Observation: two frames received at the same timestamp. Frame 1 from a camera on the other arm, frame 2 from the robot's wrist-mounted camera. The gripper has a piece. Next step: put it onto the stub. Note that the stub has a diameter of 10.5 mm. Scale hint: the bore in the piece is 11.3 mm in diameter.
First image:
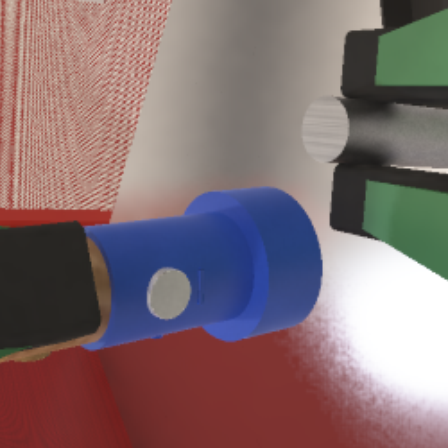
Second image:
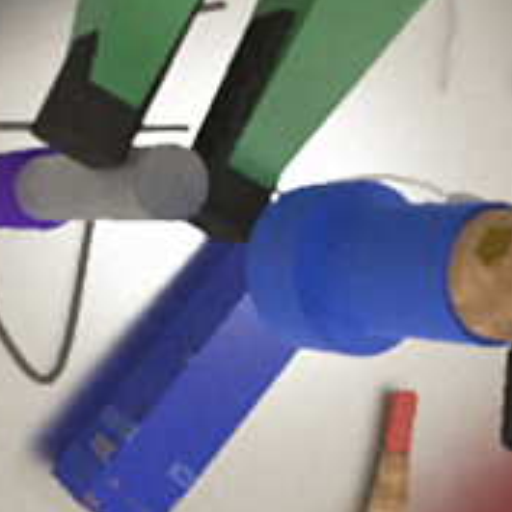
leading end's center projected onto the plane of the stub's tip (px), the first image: x=307, y=255
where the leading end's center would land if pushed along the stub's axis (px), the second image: x=288, y=264
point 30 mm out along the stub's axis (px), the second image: x=285, y=176
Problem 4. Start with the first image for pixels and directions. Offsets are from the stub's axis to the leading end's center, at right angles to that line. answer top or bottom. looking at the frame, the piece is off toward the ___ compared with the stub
bottom
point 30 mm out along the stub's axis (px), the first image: x=160, y=115
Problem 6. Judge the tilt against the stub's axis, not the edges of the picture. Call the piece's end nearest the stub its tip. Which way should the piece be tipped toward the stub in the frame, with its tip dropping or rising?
dropping
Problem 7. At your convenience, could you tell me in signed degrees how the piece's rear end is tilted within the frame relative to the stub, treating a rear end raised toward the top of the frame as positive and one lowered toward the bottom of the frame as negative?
-5°
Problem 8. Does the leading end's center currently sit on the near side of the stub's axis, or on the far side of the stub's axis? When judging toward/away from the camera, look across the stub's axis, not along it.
far side
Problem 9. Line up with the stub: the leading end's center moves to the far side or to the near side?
near side
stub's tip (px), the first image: x=324, y=129
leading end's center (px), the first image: x=272, y=256
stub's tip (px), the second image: x=170, y=182
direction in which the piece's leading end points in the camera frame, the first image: [0.81, -0.02, 0.58]
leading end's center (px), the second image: x=315, y=266
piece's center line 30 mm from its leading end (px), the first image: x=101, y=285
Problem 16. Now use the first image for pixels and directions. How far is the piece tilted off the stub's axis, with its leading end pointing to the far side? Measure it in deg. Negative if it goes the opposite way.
3
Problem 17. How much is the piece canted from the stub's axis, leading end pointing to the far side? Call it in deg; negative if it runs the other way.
3
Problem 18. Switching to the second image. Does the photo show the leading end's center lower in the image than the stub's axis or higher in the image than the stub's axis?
lower
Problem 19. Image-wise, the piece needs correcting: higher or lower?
Higher
